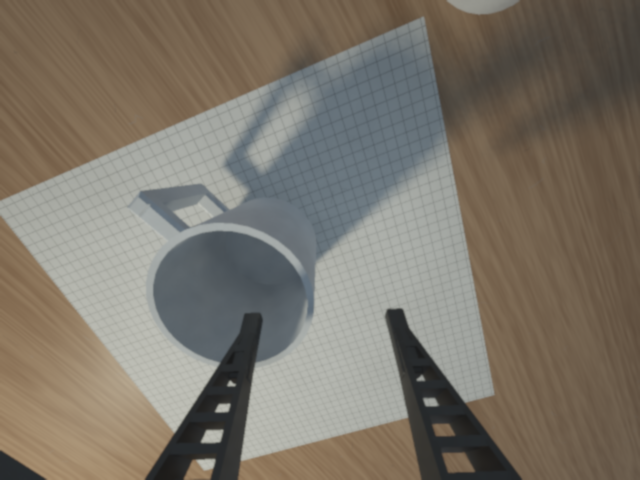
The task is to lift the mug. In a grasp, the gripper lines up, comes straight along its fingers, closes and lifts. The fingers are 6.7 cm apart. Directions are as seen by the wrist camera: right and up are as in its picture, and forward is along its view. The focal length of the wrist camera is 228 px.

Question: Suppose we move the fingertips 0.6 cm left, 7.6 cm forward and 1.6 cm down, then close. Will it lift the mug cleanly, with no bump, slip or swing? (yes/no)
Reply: no

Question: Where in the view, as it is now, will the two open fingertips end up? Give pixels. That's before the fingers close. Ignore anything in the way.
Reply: (277, 305) and (353, 302)

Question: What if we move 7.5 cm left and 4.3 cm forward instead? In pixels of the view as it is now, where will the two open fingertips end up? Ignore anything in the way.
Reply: (175, 296) and (266, 293)

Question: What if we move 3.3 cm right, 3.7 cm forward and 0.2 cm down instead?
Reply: (322, 301) and (417, 298)
